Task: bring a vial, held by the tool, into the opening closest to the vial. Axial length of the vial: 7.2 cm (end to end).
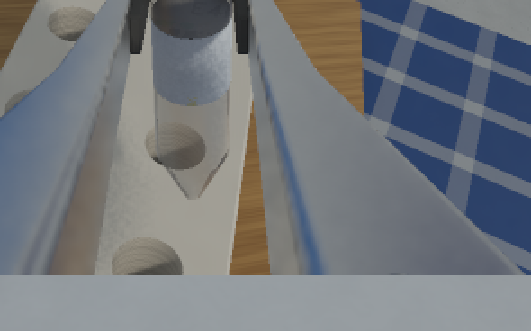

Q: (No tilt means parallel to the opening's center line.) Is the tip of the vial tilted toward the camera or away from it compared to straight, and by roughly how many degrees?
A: Away from the camera, 2°
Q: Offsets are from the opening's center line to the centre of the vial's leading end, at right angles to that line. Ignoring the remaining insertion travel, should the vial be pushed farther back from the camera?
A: No.
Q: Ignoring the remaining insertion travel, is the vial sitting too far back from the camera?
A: Yes.
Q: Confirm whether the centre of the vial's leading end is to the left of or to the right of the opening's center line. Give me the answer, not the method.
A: right
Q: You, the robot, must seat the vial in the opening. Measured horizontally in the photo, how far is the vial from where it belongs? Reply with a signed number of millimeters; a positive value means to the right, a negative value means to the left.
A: +6.4 mm
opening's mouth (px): [147, 268]
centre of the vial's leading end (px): [192, 192]
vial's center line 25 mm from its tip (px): [192, 115]
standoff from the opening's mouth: 28.2 mm
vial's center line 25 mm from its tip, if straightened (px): [212, 116]
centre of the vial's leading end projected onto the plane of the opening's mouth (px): [173, 268]
